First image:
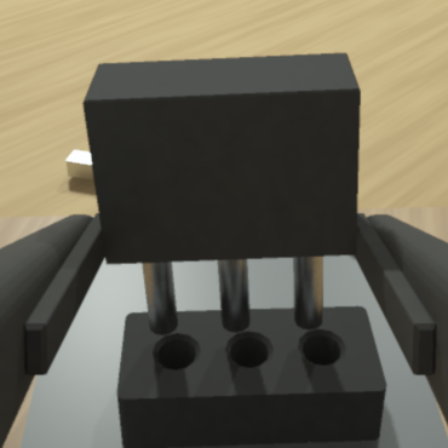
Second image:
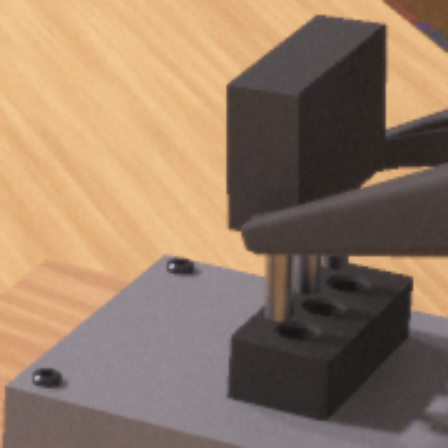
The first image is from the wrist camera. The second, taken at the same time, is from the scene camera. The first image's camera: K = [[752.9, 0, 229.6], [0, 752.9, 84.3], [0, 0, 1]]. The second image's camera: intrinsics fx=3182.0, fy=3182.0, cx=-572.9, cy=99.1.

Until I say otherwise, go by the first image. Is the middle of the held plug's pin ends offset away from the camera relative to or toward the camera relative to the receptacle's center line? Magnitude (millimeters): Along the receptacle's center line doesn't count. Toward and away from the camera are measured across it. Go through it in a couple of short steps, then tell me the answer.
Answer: The first image: leading end at (236, 322), receptacle at (249, 349)
The second image: leading end at (307, 289), receptacle at (323, 306)
Let g be the gap along the axis, d the offset away from the first image's camera, and s the offset to the right in the first image
s ≈ -2.2 mm
In the first image it looks 4.2 mm out along the axis: 0.68 g + 0.73 d + 0.01 s = 4.2
In the second image it looks -3.0 mm across the axis (right is positive): -0.92 d + 0.39 s = -3.0
Solving: g = 3.7 mm, d = 2.3 mm
Final answer: Away, 2.3 mm
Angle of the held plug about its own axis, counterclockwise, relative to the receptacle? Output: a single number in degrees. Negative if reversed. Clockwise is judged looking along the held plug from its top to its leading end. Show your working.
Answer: Across its leading end, its midline runs from (150, 325) to (321, 319)
Matched to the receptacle, that would run from (150, 327) to (321, 316)
So it's rolled about 2° clockwise
Final answer: -2
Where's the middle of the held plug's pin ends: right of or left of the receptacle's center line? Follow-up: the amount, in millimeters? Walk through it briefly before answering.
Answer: Leading end at (236, 322), receptacle at (249, 349)
Gap along the axis ≈ 3.6 mm
Pushed straight in, it lands at (236, 338)
Its miss has a component of 13.5 px left
Scale that way ≈ 6.01 px/mm
Offset = 13.5 / 6.01 = 2.2 mm
Final answer: Left, 2.2 mm
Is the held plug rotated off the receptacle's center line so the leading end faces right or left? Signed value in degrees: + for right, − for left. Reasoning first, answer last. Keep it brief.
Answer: Leading end at (236, 322)
30 mm back along its center line: (226, 166)
If it were straight, that would be at (236, 171)
The difference has a component of 9.8 px left
At about 6.76 px/mm, that's 9.8 / 6.76 = 1.4 mm
Its top leans asin(1.4 / 30) = 3° that way, so its leading end points right
Final answer: 3
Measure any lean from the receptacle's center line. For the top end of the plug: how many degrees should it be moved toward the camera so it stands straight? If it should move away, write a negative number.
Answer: +3°
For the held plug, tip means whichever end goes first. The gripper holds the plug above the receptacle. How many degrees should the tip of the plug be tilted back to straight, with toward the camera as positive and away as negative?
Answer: -3°
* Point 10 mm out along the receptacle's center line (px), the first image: (250, 303)
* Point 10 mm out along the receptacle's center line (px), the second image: (327, 255)
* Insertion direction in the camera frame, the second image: [0.03, 0.94, 0.35]
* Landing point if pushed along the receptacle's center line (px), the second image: (306, 307)
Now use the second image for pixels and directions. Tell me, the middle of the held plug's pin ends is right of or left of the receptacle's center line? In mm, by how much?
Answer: Left, 3.0 mm
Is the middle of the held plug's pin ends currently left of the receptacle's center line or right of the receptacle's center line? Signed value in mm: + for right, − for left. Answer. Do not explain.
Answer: -3.0
